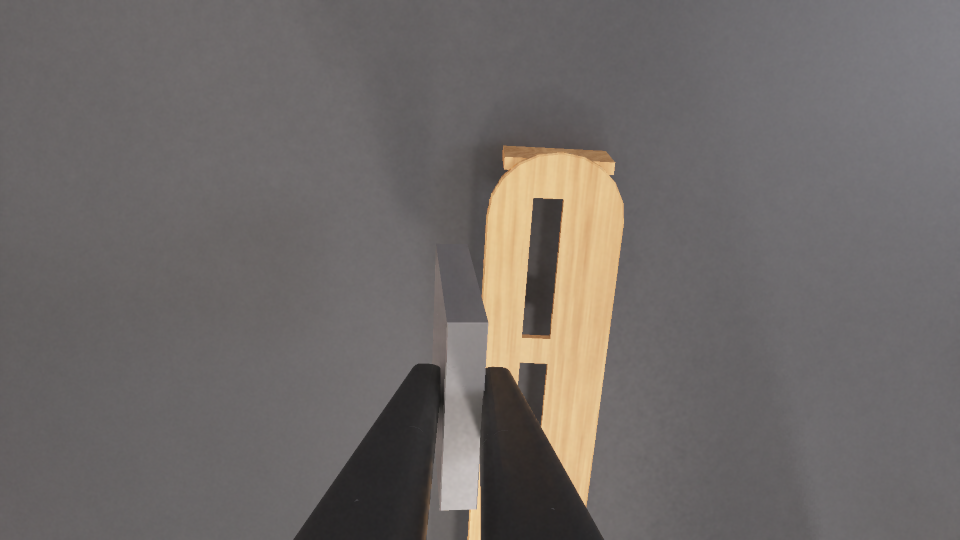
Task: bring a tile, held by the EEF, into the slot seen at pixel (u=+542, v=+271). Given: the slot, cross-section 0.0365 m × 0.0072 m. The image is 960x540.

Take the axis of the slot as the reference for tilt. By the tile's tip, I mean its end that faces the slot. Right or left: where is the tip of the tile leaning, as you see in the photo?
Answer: left
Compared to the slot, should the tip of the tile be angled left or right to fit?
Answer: Right.
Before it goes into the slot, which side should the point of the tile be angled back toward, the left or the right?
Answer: It should be angled back toward the right.
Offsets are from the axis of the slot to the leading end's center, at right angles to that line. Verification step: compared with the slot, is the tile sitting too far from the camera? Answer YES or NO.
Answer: YES
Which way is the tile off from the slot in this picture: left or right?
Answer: left
